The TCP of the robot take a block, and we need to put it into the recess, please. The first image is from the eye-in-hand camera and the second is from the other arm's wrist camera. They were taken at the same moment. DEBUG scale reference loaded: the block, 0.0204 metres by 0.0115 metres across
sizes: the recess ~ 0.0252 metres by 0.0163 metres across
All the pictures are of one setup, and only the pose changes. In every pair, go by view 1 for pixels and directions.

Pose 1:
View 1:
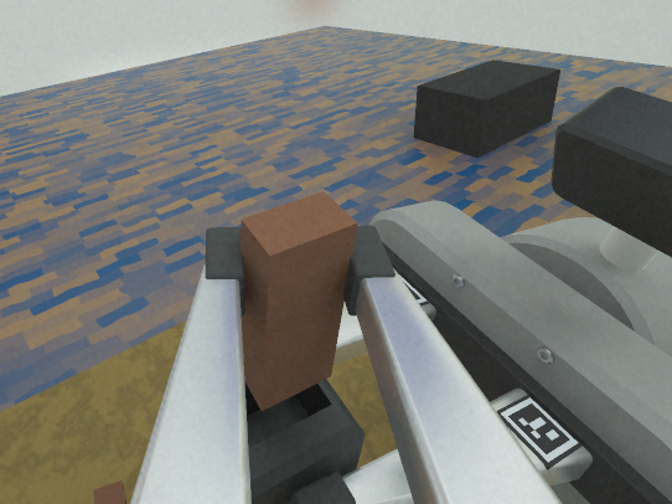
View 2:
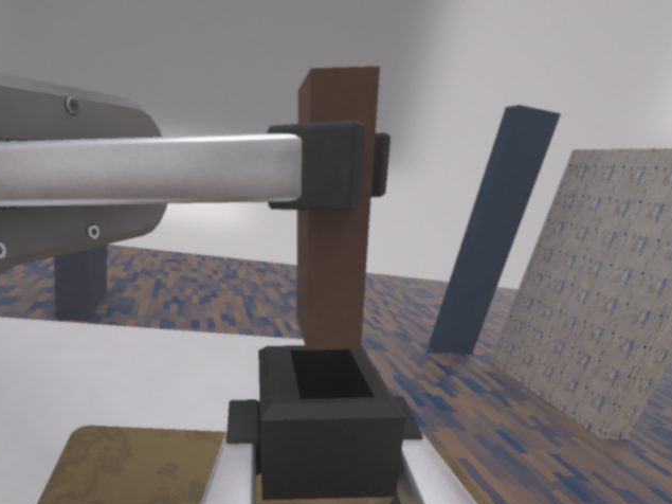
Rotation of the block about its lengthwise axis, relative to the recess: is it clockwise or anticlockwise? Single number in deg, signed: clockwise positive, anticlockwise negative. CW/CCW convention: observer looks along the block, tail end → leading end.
0

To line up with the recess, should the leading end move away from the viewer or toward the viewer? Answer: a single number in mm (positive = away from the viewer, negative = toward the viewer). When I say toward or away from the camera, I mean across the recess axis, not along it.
0

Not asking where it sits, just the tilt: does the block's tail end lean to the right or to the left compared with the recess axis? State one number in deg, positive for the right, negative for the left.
0
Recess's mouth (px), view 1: (275, 397)
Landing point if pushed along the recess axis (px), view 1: (282, 399)

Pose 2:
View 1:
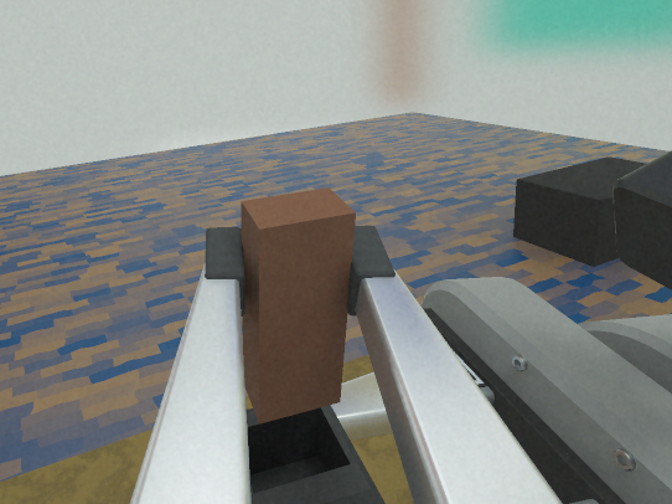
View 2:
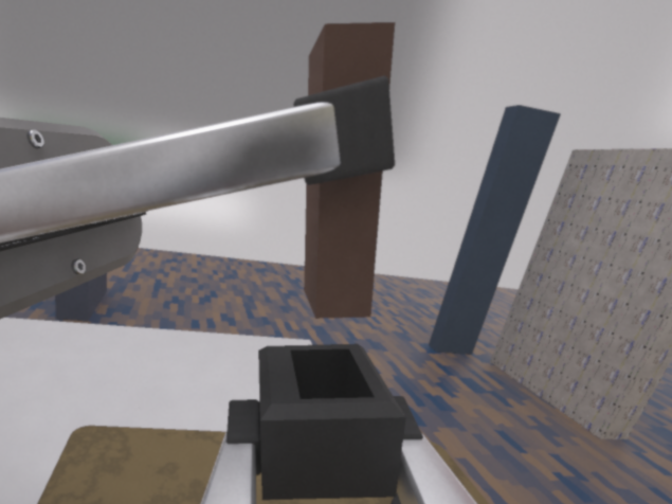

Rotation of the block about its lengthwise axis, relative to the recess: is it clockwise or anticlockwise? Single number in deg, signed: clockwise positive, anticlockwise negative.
0

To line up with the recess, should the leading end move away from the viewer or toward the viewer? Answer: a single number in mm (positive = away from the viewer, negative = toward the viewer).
-1

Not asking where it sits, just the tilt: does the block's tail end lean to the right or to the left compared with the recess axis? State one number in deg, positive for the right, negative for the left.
0
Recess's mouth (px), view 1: (289, 446)
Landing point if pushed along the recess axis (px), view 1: (288, 444)
